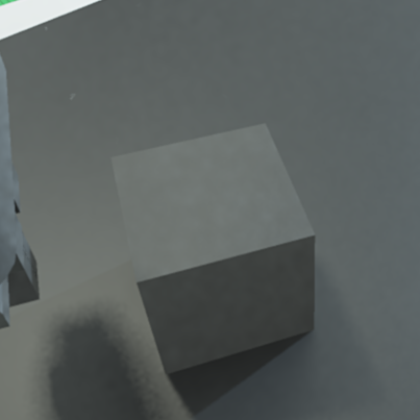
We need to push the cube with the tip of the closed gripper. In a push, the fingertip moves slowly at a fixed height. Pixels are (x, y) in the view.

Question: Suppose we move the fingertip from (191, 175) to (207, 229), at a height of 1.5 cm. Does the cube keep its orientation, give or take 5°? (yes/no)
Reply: yes
